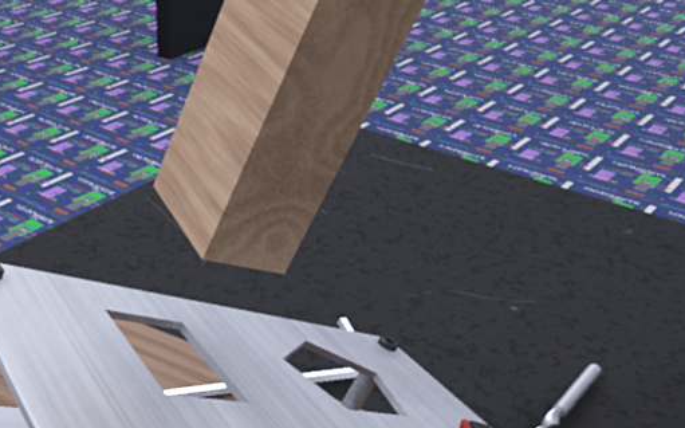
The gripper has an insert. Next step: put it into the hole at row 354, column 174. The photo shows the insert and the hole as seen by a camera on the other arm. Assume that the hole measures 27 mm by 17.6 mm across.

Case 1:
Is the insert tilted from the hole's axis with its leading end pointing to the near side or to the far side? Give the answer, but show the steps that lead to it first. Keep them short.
If it were straight, the insert would be seen about 76° from end-on
It's seen about 69° from end-on
Its rear end leans 76 - 69 = 7° to the near side, so its leading end points to the far side
Answer: far side
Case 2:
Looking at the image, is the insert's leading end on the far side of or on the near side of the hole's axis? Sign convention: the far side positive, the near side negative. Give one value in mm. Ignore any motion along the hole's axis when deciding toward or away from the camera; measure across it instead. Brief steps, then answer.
Leading end at (216,228), hole at (174,354)
Gap along the axis ≈ 19.8 mm
Pushed straight in, it lands at (175,319)
Its miss has a component of 32.5 px to the far side
Scale that way ≈ 2.0 px/mm
Offset = 32.5 / 2.0 = 16.2 mm
Answer: 16.2
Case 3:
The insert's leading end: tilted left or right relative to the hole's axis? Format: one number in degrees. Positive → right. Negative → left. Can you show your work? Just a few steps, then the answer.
Leading end at (216,228)
30 mm back along its center line: (286,71)
If it were straight, that would be at (289,69)
The difference has a component of 1.1 px left
At about 5.95 px/mm, that's 1.1 / 5.95 = 0.2 mm
Its rear end leans asin(0.2 / 30) = 0° that way
Answer: 0
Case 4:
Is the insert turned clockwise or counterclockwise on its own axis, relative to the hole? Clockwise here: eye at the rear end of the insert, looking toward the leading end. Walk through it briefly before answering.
Across its leading end, its midline runs from (176,220) to (254,236)
Matched to the hole, that would run from (177,221) to (253,234)
So it's rolled about 4° clockwise
Answer: clockwise
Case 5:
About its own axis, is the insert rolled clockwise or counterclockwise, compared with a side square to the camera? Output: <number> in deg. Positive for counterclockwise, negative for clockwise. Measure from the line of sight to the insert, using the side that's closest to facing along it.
33
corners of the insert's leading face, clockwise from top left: (153,185), (228,202), (284,274), (202,259)
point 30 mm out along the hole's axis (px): (246,200)
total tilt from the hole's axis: 7 degrees
